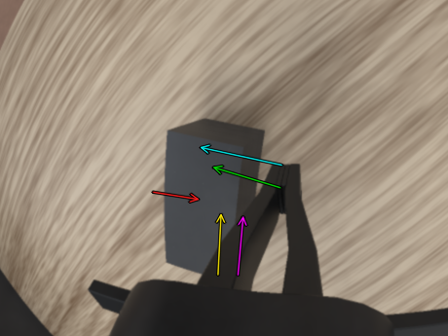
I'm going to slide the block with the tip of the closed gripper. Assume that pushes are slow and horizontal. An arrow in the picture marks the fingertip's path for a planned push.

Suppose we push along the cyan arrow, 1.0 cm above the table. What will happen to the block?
It slides, and turns counterclockwise by about 40° (seen from above).
